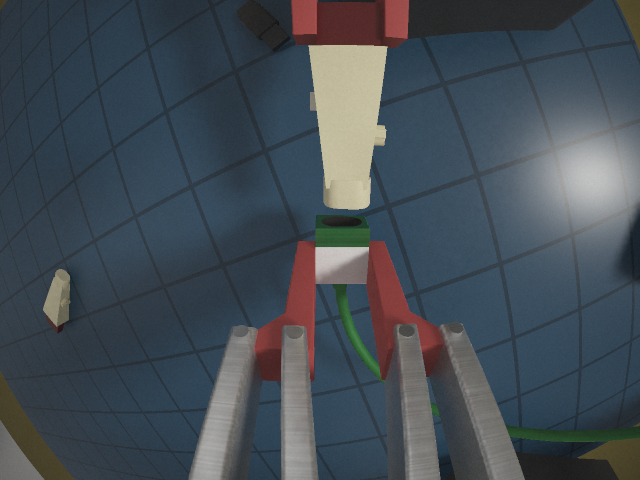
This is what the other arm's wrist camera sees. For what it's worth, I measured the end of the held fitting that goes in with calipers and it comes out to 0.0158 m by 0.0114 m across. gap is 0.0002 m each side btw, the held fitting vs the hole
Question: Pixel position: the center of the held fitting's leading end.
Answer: (346, 204)
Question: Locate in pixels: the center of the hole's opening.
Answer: (341, 221)
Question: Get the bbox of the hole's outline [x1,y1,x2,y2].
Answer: [321, 216, 361, 226]
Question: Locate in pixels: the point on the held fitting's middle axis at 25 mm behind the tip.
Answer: (348, 130)
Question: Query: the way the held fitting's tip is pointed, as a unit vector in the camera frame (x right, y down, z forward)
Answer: [0.00, 0.92, 0.39]
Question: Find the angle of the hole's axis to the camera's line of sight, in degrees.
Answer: 70
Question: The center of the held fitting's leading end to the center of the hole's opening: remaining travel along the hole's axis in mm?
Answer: 11.5 mm
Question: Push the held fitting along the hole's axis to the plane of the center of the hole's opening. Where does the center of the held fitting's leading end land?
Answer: (345, 235)
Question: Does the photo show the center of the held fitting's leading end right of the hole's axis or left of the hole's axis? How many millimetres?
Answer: 1.6 mm right
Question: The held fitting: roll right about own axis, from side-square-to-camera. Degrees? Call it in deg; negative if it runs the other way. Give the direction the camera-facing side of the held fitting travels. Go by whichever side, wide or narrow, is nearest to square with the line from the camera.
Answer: -2
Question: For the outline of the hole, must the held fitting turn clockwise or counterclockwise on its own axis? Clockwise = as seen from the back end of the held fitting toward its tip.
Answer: counterclockwise
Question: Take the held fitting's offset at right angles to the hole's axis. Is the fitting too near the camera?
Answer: Yes
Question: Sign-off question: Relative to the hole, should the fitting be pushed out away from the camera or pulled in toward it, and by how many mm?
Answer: Out away from the camera, 14.9 mm
